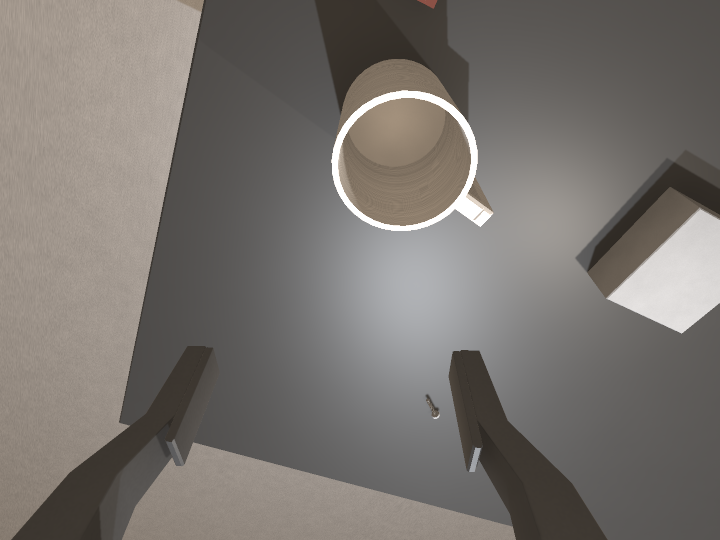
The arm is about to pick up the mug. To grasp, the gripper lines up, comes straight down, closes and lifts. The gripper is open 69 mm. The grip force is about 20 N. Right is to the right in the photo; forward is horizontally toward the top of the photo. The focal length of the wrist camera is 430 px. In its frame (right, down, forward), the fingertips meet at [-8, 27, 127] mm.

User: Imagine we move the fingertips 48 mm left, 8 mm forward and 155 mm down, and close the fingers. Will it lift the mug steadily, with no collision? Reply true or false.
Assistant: false

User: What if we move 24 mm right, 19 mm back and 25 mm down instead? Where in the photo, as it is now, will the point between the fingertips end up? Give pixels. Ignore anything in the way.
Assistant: [406, 348]

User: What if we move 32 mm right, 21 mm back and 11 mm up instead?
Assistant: [438, 438]

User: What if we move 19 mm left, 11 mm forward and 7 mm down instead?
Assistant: [268, 315]

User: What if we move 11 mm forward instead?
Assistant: [331, 333]
